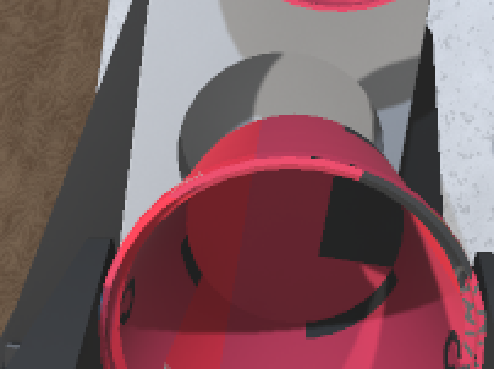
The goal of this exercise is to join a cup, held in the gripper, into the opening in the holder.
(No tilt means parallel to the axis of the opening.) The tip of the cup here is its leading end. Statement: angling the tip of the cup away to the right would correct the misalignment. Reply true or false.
false

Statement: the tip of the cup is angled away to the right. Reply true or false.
true

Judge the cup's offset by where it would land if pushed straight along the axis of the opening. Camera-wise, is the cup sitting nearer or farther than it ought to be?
farther

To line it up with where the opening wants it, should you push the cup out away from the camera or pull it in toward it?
Pull in

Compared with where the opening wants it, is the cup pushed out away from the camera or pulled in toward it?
Pushed out
